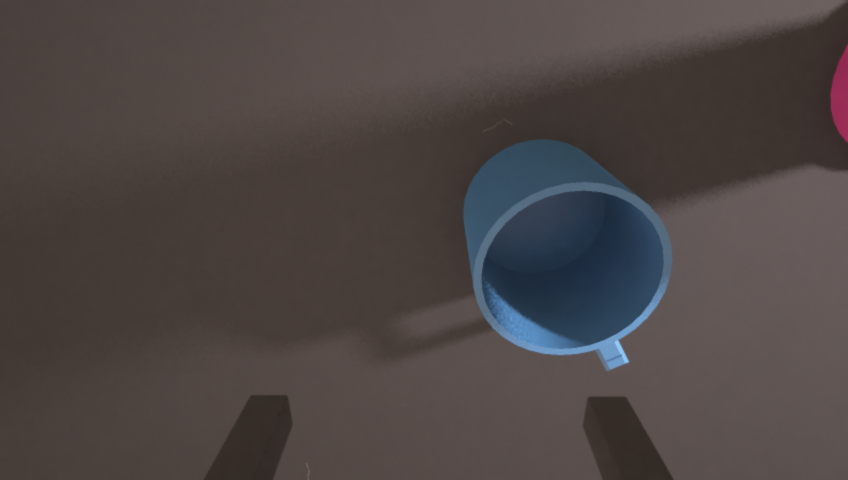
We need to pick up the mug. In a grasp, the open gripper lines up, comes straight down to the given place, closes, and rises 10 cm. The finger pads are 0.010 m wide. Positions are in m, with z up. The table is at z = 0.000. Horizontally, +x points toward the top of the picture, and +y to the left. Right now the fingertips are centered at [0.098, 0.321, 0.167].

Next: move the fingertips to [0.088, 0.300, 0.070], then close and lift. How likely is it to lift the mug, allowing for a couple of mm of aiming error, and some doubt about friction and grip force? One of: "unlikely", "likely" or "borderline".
likely

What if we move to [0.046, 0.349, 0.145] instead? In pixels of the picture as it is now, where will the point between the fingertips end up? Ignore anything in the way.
[351, 478]

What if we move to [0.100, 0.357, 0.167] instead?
[292, 403]

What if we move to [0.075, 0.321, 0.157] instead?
[435, 447]

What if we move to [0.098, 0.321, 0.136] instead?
[436, 336]
